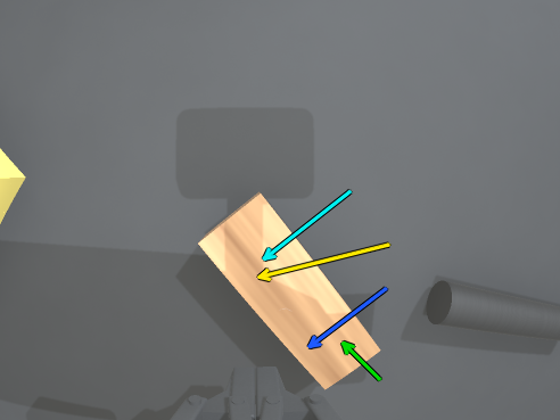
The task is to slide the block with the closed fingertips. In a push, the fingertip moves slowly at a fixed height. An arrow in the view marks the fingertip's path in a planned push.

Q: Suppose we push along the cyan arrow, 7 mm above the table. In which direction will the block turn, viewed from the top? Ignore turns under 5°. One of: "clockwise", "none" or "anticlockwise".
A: anticlockwise
